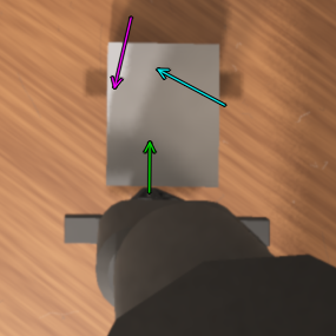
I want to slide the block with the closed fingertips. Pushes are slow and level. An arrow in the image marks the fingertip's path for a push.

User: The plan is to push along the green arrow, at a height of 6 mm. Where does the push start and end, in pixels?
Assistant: From (149, 192) to (149, 142)

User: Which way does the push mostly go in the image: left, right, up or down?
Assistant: up

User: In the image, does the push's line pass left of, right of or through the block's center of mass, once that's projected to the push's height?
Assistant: Through it

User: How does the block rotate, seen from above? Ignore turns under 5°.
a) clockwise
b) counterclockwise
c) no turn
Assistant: c
